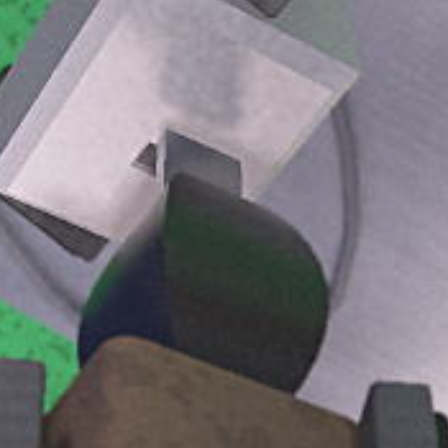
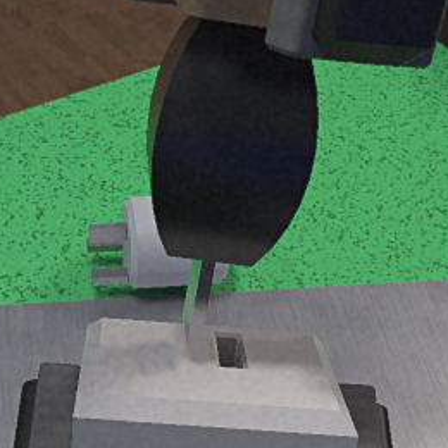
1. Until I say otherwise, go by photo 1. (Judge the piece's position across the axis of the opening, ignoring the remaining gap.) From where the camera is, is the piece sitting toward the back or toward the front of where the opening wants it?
front
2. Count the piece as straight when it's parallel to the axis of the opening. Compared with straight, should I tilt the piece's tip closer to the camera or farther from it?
Farther from the camera.
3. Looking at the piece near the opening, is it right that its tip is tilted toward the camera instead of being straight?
Yes
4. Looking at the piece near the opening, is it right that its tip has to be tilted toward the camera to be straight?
No
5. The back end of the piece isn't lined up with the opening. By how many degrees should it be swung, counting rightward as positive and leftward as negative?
+3°
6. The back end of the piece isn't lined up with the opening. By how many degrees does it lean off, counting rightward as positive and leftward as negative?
-3°
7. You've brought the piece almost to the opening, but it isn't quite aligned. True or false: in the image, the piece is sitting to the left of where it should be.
False
